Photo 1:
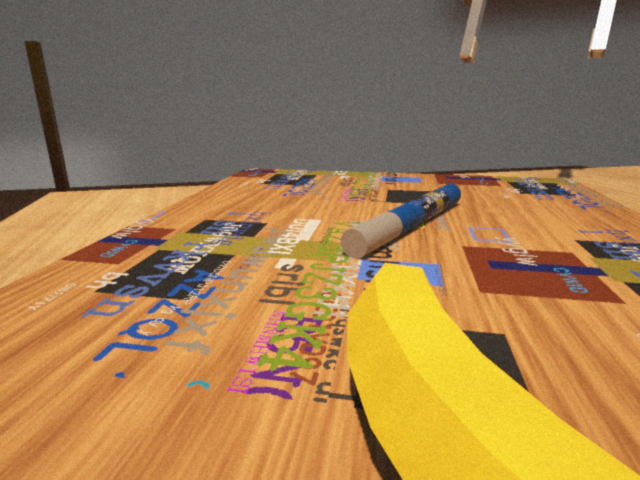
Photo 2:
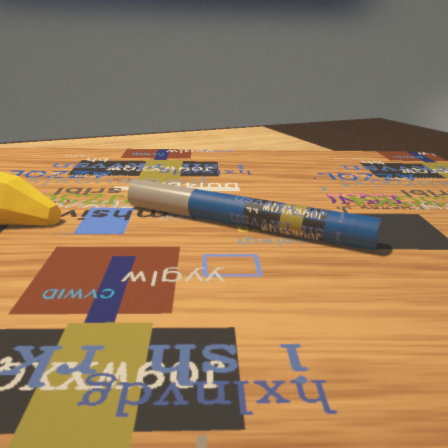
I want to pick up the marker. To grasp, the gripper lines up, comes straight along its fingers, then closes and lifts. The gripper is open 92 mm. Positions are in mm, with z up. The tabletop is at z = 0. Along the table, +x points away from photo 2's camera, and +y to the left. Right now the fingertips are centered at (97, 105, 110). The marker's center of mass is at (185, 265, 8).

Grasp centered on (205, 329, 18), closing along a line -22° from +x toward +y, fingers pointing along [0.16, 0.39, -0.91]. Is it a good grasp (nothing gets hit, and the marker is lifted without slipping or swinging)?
No.
